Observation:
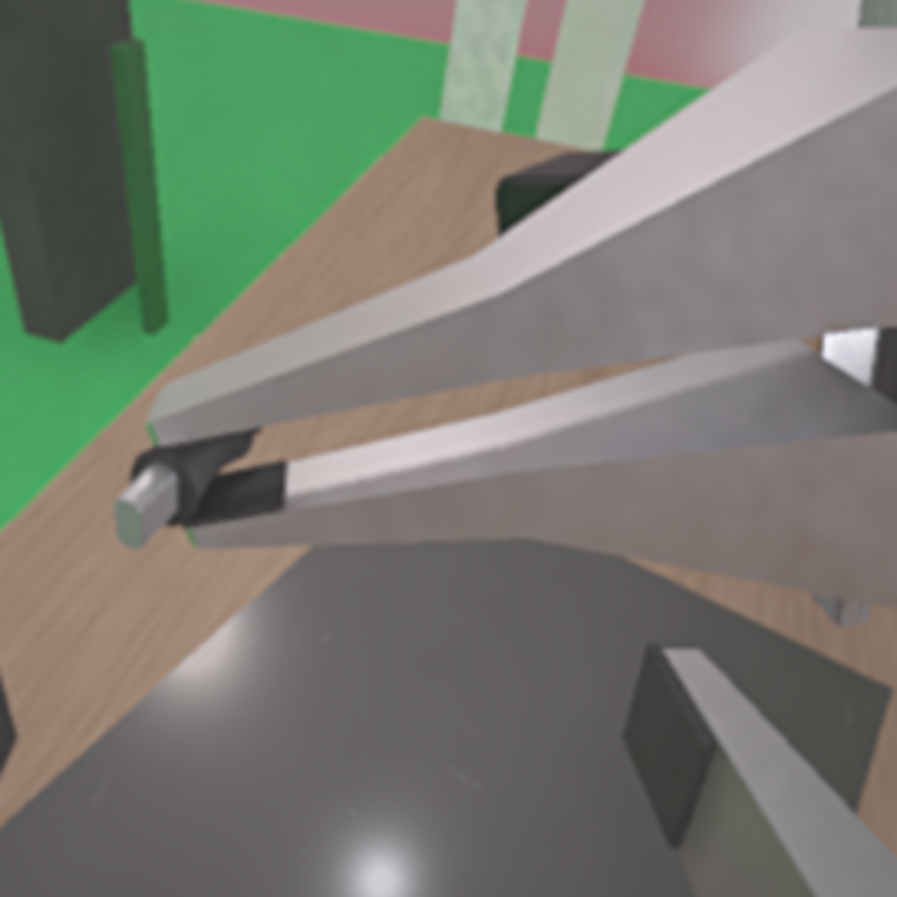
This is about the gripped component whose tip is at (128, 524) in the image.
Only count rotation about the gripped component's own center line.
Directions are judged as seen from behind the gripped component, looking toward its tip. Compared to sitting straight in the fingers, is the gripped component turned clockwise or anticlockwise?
Anticlockwise
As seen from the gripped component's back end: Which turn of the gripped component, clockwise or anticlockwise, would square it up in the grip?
Clockwise
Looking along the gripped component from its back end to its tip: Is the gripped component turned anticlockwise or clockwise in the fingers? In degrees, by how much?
Anticlockwise, 20°
